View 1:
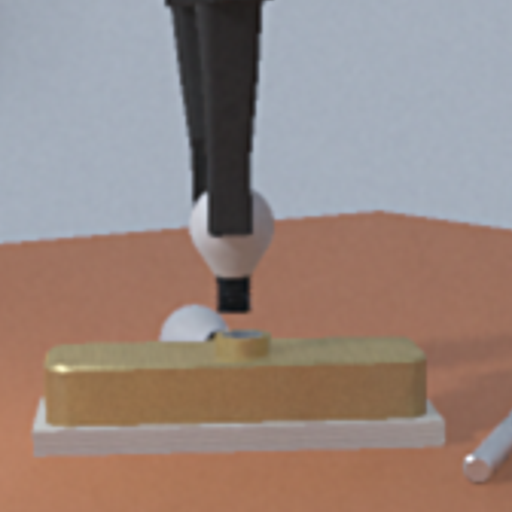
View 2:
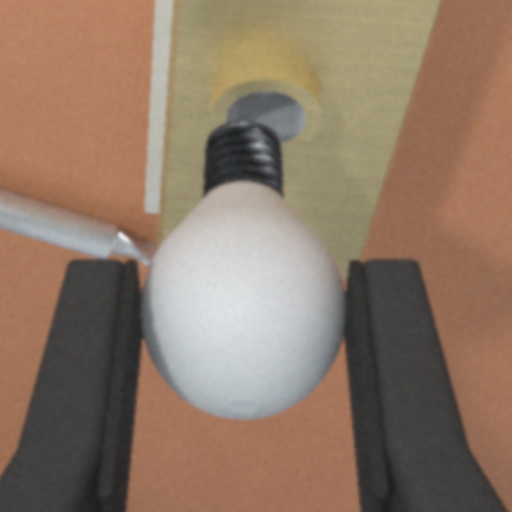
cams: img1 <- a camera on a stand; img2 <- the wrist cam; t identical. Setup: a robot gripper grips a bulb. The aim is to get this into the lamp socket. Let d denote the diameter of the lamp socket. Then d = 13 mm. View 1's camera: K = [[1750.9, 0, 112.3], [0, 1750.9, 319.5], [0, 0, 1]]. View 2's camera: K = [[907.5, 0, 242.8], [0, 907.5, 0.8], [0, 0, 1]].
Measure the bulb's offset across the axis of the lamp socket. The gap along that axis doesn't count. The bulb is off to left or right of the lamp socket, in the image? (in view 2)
Left
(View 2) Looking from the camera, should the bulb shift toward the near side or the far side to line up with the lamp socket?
Far side
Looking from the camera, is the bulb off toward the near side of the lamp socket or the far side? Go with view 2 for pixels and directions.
Near side
